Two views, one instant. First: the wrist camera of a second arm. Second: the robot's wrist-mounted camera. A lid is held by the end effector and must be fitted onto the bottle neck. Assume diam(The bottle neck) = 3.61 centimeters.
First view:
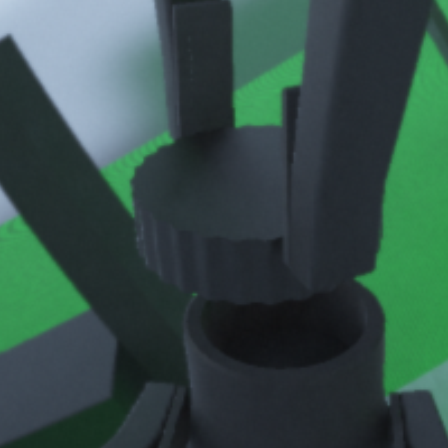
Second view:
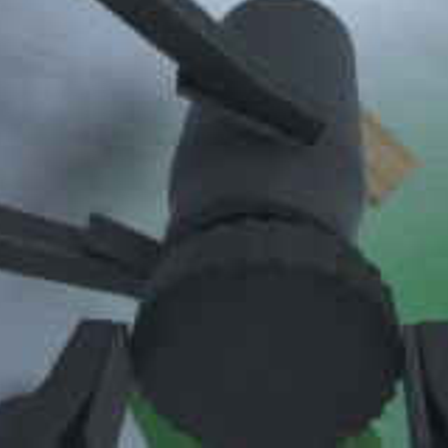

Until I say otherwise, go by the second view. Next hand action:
Shift the lid 2.5 mm left and 2.8 mm away from the camera. Then slide it straight on.

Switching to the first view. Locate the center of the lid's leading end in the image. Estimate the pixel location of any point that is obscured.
(259, 233)

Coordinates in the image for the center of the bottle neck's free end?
(283, 315)

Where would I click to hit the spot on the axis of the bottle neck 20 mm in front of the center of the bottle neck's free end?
(279, 224)

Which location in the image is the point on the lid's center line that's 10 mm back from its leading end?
(256, 183)

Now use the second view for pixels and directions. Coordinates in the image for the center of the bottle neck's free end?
(257, 280)

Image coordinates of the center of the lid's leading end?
(267, 324)

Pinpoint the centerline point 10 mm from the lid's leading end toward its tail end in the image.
(266, 360)

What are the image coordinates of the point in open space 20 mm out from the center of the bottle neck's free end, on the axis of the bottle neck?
(250, 345)

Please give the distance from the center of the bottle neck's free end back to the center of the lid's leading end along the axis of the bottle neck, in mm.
17.3

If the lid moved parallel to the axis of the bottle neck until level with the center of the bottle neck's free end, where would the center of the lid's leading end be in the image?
(272, 269)

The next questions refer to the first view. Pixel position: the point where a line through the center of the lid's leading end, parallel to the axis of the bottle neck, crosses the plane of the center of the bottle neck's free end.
(264, 311)
